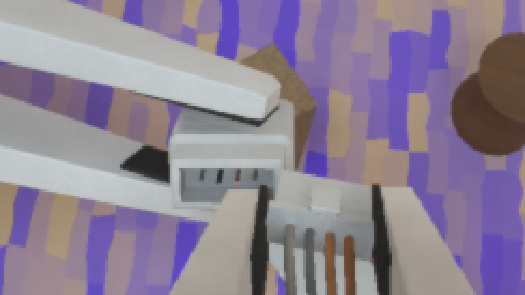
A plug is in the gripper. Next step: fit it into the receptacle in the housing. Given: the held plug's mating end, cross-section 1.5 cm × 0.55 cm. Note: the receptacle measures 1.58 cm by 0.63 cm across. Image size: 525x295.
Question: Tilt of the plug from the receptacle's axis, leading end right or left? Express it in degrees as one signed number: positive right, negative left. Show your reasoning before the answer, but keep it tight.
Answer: Leading end at [323, 192]
10 mm back along its center line: [321, 216]
If it were straight, that would be at [324, 217]
The difference has a component of 3.1 px left
At about 6.42 px/mm, that's 3.1 / 6.42 = 0.5 mm
Its tail end leans asin(0.5 / 10) = 3° that way, so its leading end points right
=> +3
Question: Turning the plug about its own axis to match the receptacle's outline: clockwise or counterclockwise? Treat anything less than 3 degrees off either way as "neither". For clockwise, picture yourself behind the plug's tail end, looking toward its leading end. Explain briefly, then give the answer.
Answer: Across its leading end, its midline runs from [278, 184] to [367, 201]
Matched to the receptacle, that would run from [277, 191] to [368, 193]
So it's rolled about 10° clockwise
=> Counterclockwise
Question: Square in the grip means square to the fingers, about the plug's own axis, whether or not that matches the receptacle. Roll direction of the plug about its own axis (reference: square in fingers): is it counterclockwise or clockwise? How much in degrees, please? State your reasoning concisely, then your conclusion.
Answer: Across its leading end, its midline runs from [278, 184] to [367, 201]
Square in the fingers, that would run from [277, 192] to [368, 192]
So it's rolled about 12° clockwise
=> 12 degrees clockwise
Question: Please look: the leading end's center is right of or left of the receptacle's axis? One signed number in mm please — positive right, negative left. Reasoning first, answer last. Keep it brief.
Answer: Leading end at [323, 192], receptacle at [226, 185]
Gap along the axis ≈ 0.5 mm
Pushed straight in, it lands at [323, 191]
Its miss has a component of 96.4 px right
Scale that way ≈ 6.05 px/mm
Offset = 96.4 / 6.05 = 15.9 mm
=> +15.9
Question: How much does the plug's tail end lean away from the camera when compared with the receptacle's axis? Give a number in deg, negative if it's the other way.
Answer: -1
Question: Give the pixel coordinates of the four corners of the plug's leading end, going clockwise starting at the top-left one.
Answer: [281, 168], [371, 185], [364, 216], [275, 199]
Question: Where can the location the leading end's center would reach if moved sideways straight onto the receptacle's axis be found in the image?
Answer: [226, 187]
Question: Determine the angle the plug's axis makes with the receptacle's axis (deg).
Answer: 3
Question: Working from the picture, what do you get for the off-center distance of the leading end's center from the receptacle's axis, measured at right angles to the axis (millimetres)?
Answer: 16.0
